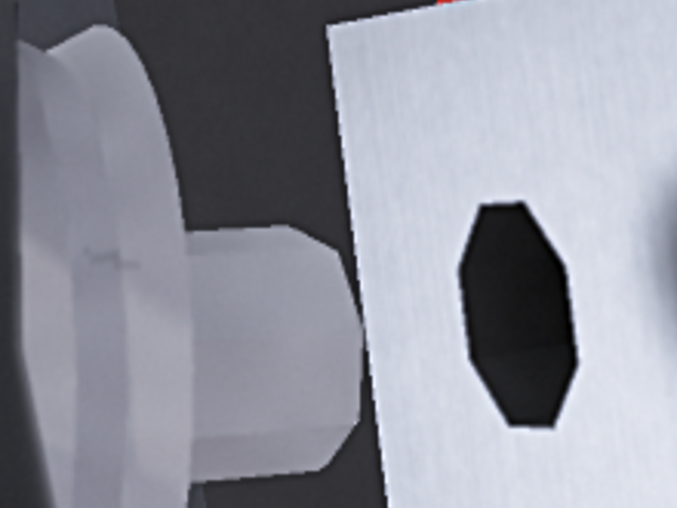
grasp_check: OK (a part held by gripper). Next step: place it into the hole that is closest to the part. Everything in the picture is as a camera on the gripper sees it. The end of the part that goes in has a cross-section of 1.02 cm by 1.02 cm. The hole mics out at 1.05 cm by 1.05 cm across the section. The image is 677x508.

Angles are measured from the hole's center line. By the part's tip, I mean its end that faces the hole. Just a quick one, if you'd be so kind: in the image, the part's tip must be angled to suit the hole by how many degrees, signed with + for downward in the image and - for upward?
-4°
